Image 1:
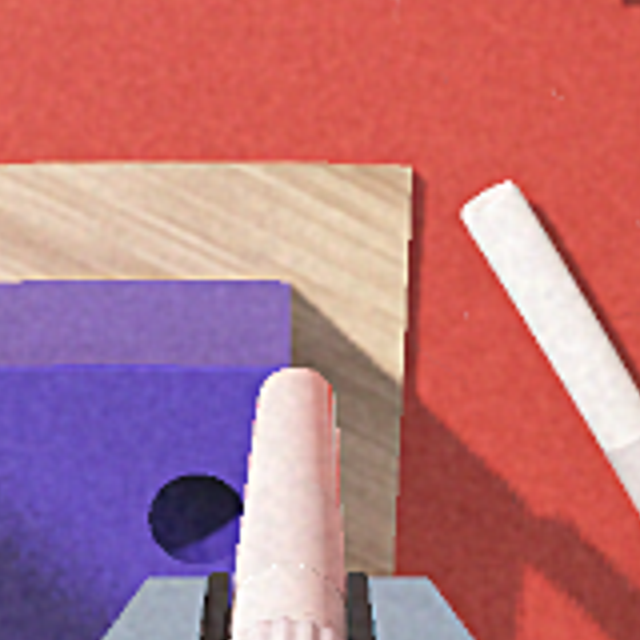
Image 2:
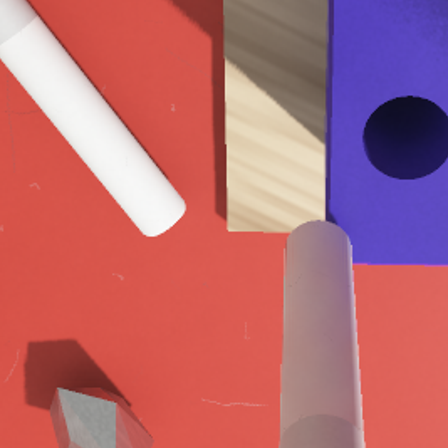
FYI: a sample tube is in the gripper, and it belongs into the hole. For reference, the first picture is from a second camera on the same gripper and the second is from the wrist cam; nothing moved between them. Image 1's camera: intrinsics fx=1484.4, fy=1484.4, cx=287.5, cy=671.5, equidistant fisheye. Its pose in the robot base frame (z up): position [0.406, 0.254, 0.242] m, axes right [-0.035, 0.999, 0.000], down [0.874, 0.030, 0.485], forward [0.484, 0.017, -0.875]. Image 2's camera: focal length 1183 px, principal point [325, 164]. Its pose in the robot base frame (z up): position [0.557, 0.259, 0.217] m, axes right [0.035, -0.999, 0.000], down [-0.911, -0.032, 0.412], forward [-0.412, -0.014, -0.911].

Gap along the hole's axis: 1.5 mm
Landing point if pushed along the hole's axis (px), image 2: [318, 241]
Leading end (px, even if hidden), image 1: [296, 403]
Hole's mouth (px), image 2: [408, 138]

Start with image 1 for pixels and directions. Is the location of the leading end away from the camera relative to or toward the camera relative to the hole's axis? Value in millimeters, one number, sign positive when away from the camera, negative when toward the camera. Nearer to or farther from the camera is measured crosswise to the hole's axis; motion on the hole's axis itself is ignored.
-18.6

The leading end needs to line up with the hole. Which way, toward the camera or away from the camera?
Away
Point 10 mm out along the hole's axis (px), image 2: [412, 165]
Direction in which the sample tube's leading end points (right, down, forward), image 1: [0.02, -0.44, 0.90]
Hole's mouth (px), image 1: [197, 519]
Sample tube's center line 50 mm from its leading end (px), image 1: [291, 535]
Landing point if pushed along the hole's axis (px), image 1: [296, 399]
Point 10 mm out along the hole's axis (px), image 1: [193, 549]

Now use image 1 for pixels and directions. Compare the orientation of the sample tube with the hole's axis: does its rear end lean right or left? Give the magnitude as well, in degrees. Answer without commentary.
Left, 1°
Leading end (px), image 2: [318, 245]

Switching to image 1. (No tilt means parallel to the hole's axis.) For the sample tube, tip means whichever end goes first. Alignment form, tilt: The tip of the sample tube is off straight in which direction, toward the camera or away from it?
The tip is off straight by 3° away from the camera.
